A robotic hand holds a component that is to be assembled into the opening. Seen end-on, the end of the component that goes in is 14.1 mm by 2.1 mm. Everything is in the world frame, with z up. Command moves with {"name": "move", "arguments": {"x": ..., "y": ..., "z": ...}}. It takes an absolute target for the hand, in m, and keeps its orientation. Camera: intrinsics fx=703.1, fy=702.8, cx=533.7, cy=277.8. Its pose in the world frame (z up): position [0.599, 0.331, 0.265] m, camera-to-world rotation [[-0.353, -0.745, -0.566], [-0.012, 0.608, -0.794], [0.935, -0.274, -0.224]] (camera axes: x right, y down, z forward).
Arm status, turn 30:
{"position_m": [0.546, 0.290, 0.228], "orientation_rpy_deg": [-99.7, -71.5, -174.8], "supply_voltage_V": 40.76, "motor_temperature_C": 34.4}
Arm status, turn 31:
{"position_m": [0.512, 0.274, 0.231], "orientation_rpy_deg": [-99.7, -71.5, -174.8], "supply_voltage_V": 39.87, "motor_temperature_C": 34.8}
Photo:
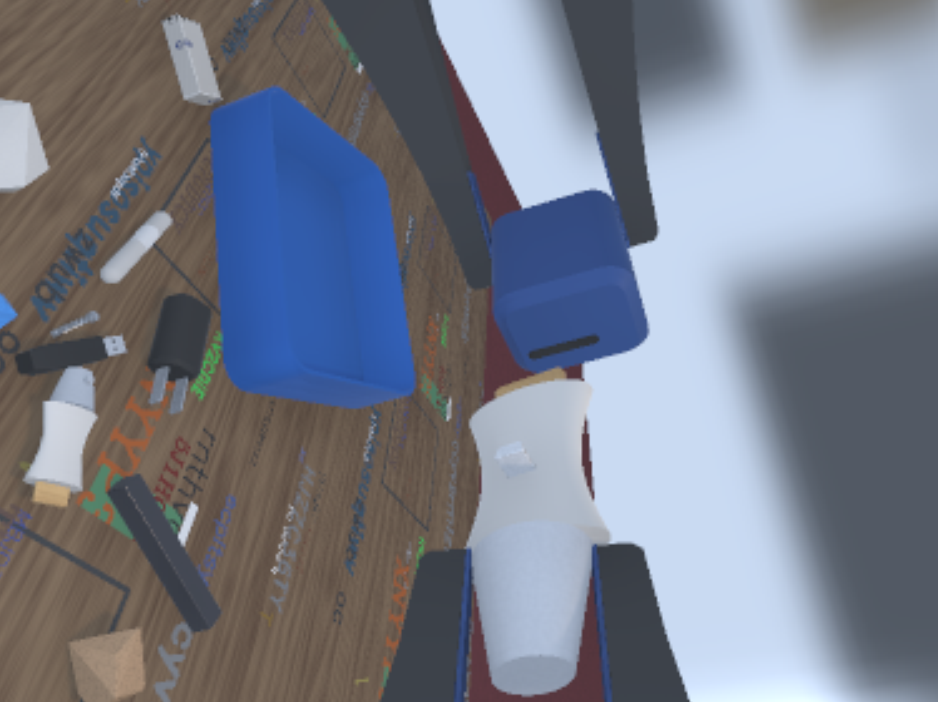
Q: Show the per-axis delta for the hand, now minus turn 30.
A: [-0.034, -0.016, 0.003]
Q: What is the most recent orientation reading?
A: [-99.7, -71.5, -174.8]
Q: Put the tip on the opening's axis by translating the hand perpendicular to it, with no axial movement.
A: {"name": "move", "arguments": {"x": 0.510, "y": 0.273, "z": 0.238}}
